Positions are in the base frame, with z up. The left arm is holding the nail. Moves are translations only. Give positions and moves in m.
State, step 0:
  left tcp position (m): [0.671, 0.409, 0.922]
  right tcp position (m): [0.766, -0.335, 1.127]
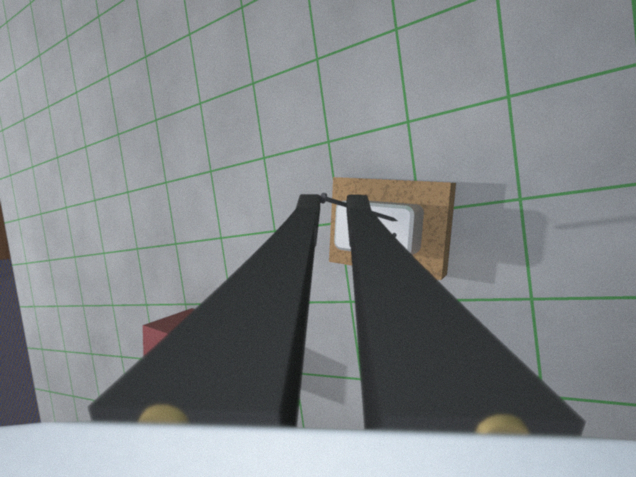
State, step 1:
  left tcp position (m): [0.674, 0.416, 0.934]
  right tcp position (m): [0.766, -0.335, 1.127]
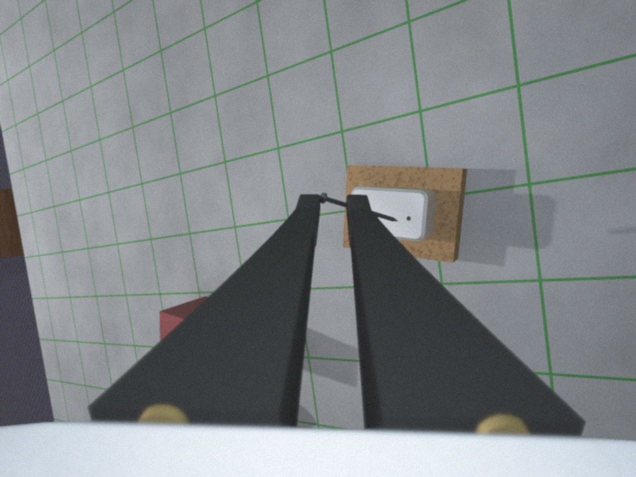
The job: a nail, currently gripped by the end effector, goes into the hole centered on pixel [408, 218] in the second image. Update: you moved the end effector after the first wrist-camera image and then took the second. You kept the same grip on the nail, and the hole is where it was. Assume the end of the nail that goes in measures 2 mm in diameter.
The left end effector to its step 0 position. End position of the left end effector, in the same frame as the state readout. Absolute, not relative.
[0.671, 0.409, 0.922]
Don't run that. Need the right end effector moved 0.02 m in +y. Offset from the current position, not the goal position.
[0.000, 0.020, 0.000]
